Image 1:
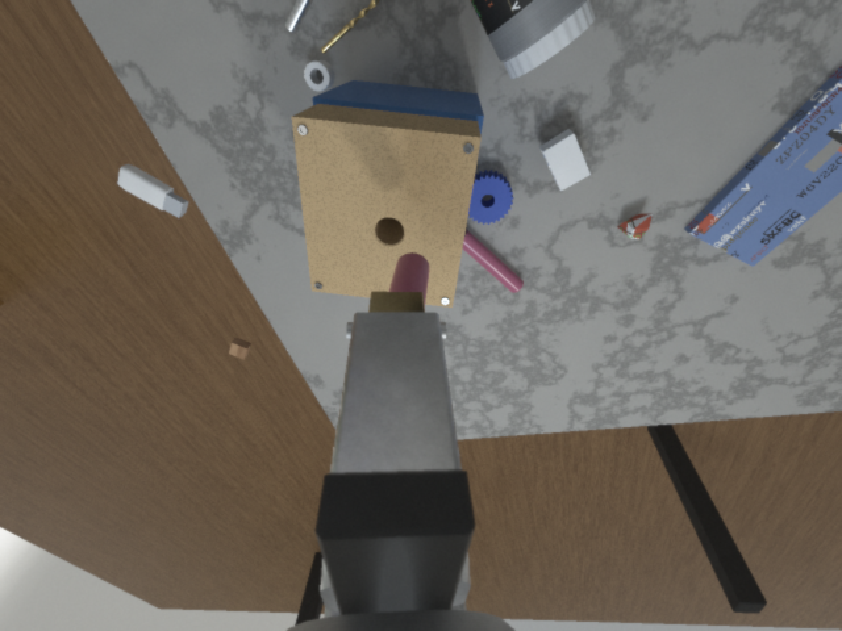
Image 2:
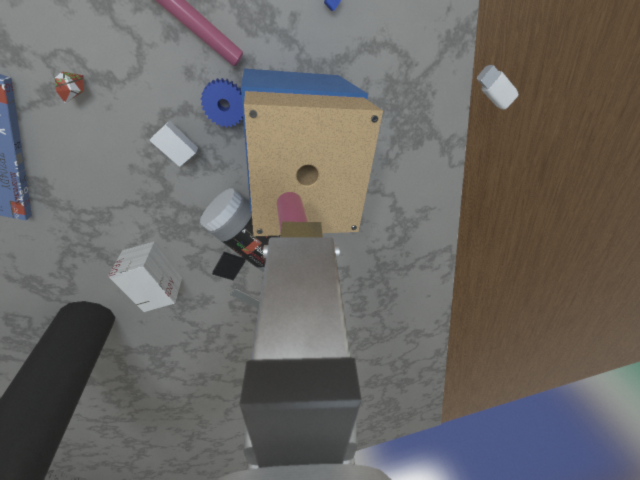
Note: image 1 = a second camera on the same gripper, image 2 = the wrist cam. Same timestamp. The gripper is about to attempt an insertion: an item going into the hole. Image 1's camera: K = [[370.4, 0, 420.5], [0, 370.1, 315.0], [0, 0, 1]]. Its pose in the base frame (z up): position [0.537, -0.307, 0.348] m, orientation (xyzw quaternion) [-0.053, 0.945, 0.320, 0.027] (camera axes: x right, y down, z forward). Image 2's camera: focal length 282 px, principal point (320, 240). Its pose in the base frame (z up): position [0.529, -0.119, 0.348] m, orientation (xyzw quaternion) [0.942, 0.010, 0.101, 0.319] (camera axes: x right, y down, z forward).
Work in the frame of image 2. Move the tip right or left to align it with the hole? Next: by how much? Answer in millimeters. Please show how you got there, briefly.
Tip at (289, 202), hole at (307, 175)
Gap along the axis ≈ 38.2 mm
Pushed straight in, it lands at (284, 177)
Its miss has a component of 23.0 px left
Scale that way ≈ 1.3 px/mm
Offset = 23.0 / 1.3 = 17.7 mm
Answer: 17.7 mm right

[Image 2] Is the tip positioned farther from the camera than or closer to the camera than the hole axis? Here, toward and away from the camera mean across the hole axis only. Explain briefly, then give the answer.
Image 2: tip at (289, 202), hole at (307, 175)
Image 1: tip at (413, 266), hole at (389, 231)
Let g be the gap along the axis, d the offset away from image 2's camera, and s the offset to the right in image 2
s ≈ -17.7 mm
In image 2 it looks 11.8 mm out along the axis: 0.44 g + 0.89 d + 0.08 s = 11.8
In image 1 it looks 11.4 mm out along the axis: 0.44 g - 0.75 d + 0.48 s = 11.4
Solving: g = 38.3 mm, d = -4.1 mm
Answer: closer
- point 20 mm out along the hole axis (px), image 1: (383, 247)
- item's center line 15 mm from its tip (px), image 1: (410, 281)
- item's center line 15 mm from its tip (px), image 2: (291, 214)
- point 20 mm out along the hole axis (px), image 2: (311, 187)
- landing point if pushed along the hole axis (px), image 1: (419, 233)
